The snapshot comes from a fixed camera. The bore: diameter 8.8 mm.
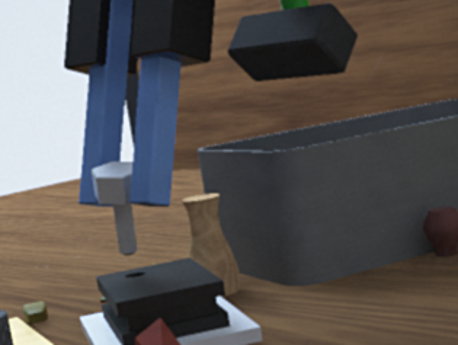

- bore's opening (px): x=135, y=274
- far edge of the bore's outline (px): x=134, y=272
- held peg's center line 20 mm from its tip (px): x=122, y=210
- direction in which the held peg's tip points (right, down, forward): [0.08, 0.91, 0.41]
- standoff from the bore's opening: 0.010 m
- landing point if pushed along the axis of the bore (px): x=132, y=275
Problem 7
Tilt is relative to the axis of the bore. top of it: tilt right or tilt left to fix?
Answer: left
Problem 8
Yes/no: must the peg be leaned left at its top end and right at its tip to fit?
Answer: yes
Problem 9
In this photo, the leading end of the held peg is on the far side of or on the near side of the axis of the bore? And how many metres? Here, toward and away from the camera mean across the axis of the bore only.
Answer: Hard to tell from this view: probably between 0.004 m to the near side and 0.010 m to the far side. I'd look again from closer, or from another side.
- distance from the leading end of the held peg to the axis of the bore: 0.001 m
